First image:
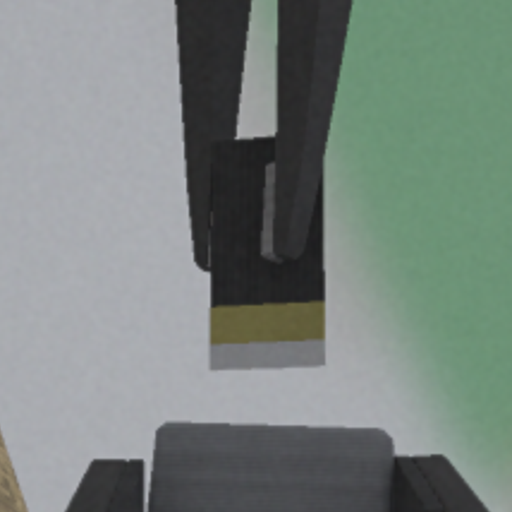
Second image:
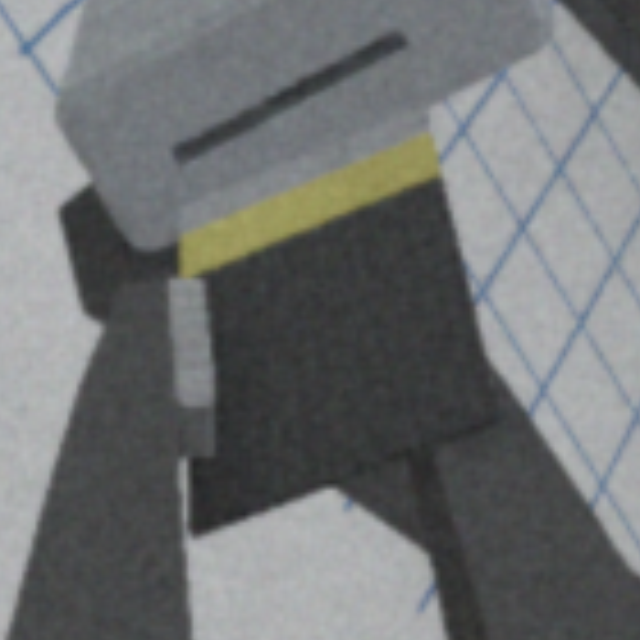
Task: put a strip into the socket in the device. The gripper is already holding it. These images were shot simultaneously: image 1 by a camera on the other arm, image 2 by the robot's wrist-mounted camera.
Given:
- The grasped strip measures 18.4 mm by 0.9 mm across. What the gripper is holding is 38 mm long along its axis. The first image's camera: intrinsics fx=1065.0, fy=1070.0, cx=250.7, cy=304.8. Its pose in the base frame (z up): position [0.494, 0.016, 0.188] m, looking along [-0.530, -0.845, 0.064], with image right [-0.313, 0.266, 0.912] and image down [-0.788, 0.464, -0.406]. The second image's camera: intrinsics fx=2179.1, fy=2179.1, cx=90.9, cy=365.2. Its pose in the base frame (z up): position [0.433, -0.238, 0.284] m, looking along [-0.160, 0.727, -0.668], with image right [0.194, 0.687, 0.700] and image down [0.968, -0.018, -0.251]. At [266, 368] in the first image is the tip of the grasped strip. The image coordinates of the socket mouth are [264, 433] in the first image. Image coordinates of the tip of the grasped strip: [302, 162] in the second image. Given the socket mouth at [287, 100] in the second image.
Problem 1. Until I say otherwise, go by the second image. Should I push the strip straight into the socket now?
No. Swing the strip's rear end 9.5 degrees to the near side, pivoting on its tip. Twist it 4.3 degrees counterclockwise, as seen from its rear end. Shift the strip 0.8 mm left and 1.8 mm to the near side. Then slide it straight in.
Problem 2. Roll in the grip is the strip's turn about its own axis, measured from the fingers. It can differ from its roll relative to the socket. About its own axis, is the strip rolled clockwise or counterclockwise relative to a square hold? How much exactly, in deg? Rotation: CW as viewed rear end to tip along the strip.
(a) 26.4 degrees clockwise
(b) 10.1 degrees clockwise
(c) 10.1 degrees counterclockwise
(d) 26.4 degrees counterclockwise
d
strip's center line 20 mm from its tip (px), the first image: [267, 243]
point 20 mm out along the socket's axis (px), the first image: [273, 311]
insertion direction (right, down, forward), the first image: [-0.08, 0.93, -0.37]
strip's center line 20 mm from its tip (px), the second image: [321, 310]
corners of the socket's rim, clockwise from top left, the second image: [169, 152], [398, 29], [408, 46], [179, 168]
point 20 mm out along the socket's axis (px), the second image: [292, 186]
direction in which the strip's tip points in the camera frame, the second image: [0.02, -0.53, 0.84]
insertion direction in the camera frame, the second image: [0.07, -0.39, 0.92]
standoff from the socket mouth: 9.7 mm
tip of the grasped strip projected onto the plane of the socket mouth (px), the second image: [299, 122]
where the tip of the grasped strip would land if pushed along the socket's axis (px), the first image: [262, 429]
